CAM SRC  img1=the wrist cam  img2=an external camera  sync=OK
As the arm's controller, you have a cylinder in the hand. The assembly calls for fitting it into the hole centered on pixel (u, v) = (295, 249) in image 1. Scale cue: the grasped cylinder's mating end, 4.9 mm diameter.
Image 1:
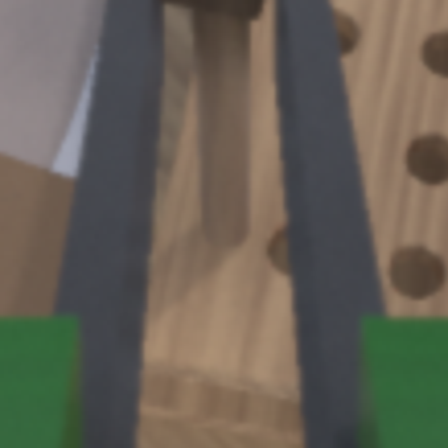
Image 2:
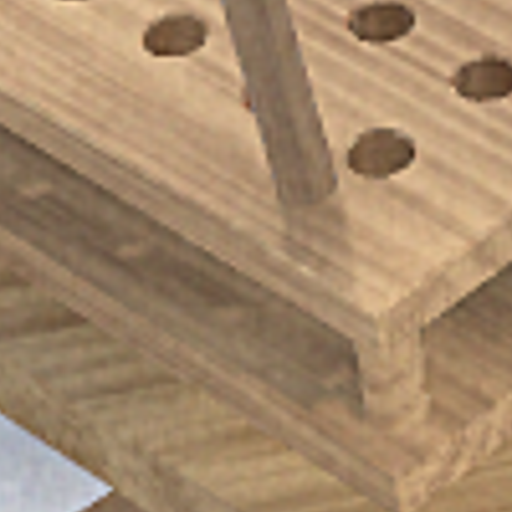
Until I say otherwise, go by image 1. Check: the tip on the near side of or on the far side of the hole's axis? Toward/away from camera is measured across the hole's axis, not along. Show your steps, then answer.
Image 1: tip at [226, 226], hole at [295, 249]
Image 2: tip at [307, 187], hole at [379, 152]
Let g be the gap along the axis, d the offset away from image 1's camera, and s the offset to the right in image 1
s ≈ -6.9 mm
In image 1 it looks 1.4 mm out along the axis: 0.33 g + 0.94 d + 0.06 s = 1.4
In image 2 it looks -2.1 mm out along the axis: 0.78 g + 0.43 d + 0.46 s = -2.1
Solving: g = 0.4 mm, d = 1.8 mm
Answer: Far side
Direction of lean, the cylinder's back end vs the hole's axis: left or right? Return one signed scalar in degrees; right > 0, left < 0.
-1
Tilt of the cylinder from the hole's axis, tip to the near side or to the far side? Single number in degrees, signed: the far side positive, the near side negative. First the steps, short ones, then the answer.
Tip at [226, 226]
30 mm back along its center line: [222, 56]
If it were straight, that would be at [227, 103]
The difference has a component of 47.7 px to the far side
At about 10.72 px/mm, that's 47.7 / 10.72 = 4.4 mm
Its back end leans asin(4.4 / 30) = 8° that way, so its tip points to the near side
Answer: -8
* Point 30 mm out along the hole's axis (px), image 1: [308, 129]
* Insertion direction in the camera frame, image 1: [0.01, 0.50, 0.87]
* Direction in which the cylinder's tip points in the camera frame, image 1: [0.02, 0.62, 0.78]
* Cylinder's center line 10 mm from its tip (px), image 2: [278, 84]
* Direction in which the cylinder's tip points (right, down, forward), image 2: [0.23, 0.83, 0.50]
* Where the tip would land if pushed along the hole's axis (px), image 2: [308, 192]
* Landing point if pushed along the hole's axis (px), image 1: [226, 228]
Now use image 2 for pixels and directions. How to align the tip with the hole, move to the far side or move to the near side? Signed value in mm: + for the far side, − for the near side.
3.9
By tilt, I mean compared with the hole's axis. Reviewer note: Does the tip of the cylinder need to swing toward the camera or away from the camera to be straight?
The tip needs to swing 5° away from the camera.
